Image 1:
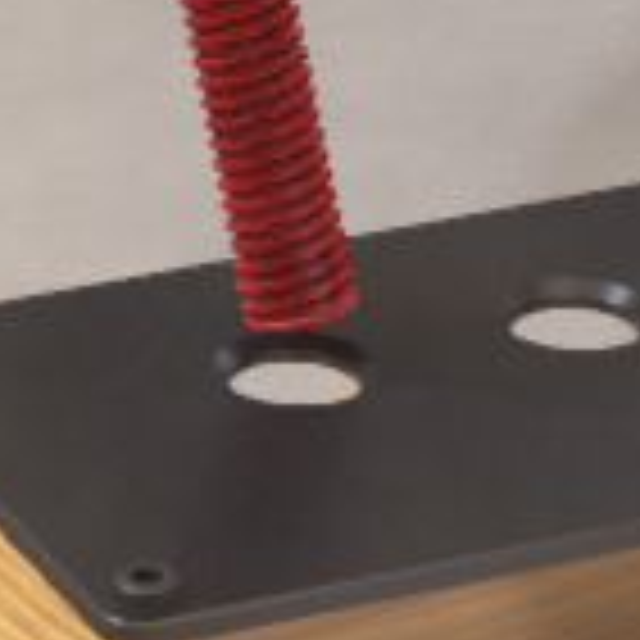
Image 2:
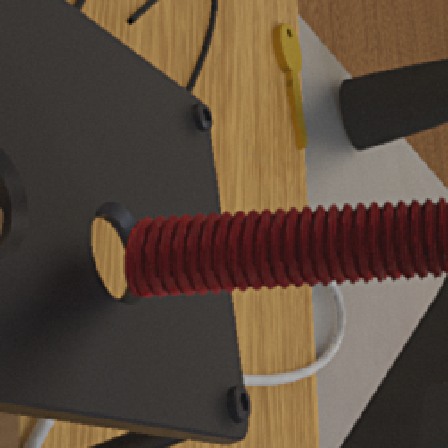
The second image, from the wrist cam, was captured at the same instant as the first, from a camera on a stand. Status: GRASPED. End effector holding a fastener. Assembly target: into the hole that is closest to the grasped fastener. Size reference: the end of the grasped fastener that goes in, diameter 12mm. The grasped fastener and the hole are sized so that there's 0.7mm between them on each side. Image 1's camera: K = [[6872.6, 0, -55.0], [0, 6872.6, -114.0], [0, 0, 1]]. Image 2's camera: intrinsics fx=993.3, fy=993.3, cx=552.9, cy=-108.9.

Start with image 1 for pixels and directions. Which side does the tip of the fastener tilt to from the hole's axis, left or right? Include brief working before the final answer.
Tip at [302, 314]
30 mm back along its center line: [243, 26]
If it were straight, that would be at [312, 39]
The difference has a component of 69.1 px left
At about 10.17 px/mm, that's 69.1 / 10.17 = 6.8 mm
Its tail end leans asin(6.8 / 30) = 13° that way, so its tip points right
Answer: right

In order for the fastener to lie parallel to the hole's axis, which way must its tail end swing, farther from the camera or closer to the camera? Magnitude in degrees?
closer, 11°

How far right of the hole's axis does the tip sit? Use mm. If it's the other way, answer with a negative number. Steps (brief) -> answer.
Tip at [302, 314], hole at [295, 367]
Gap along the axis ≈ 4.1 mm
Pushed straight in, it lands at [300, 351]
Its miss has a component of 4.8 px right
Scale that way ≈ 10.04 px/mm
Offset = 4.8 / 10.04 = 0.5 mm
Answer: 0.5

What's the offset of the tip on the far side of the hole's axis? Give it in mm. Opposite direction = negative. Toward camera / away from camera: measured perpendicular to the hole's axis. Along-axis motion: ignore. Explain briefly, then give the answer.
Image 1: tip at [302, 314], hole at [295, 367]
Image 2: tip at [140, 257], hole at [121, 252]
Let g be the gap along the axis, d the offset away from image 1's camera, and s the offset to the right in image 1
s ≈ 0.5 mm
In image 1 it looks 5.2 mm out along the axis: 0.89 g + 0.45 d = 5.2
In image 2 it looks 2.3 mm out along the axis: 0.89 g - 0.35 d - 0.28 s = 2.3
Solving: g = 4.1 mm, d = 3.4 mm
Answer: 3.4
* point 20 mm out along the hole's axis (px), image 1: [301, 185]
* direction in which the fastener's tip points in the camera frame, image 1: [0.20, 0.96, 0.19]
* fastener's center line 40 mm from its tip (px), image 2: [396, 240]
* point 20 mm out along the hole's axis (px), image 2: [240, 205]
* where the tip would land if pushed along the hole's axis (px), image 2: [115, 267]

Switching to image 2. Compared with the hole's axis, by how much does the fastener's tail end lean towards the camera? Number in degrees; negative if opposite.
0

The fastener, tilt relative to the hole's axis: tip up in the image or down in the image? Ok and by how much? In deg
up, 17°

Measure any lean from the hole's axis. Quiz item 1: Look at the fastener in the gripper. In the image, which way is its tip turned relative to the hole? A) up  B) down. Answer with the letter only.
A
